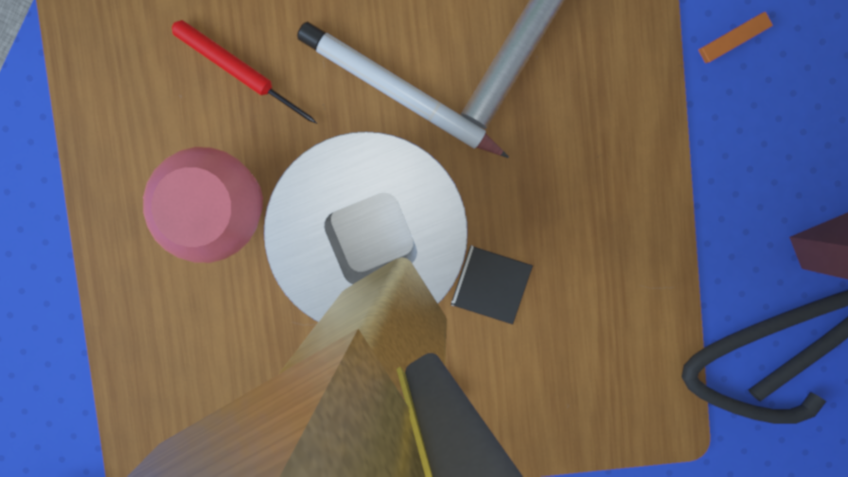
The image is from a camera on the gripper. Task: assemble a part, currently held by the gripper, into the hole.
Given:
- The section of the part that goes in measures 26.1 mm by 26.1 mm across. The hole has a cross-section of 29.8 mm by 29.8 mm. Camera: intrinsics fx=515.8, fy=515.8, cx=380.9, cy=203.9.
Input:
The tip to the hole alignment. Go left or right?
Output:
left
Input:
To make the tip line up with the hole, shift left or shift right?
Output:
left
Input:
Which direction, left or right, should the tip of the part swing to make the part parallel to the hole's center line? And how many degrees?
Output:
left, 8 degrees
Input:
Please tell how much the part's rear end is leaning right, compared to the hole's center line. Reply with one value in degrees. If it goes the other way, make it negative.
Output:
-8
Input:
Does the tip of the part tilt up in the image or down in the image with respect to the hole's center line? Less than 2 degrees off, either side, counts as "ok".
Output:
up
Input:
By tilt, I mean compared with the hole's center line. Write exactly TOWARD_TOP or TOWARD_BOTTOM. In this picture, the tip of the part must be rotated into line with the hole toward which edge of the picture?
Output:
TOWARD_BOTTOM
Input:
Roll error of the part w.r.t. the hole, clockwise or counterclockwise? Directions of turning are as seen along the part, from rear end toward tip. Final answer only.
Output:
counterclockwise
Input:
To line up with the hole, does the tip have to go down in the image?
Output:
no
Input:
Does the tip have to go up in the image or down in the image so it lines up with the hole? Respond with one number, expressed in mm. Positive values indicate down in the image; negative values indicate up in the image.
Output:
-16.5
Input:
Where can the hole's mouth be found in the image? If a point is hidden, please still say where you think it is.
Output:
(370, 239)
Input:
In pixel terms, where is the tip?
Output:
(392, 309)
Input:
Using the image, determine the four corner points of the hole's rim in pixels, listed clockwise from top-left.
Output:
(319, 217), (392, 187), (421, 260), (349, 289)
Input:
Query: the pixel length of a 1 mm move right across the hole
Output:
2.6
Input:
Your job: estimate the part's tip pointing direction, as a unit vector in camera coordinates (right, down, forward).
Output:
[0.14, -0.12, 0.98]
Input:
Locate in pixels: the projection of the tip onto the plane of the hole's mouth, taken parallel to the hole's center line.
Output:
(391, 282)
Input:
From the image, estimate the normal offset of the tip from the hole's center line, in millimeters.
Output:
18.2 mm
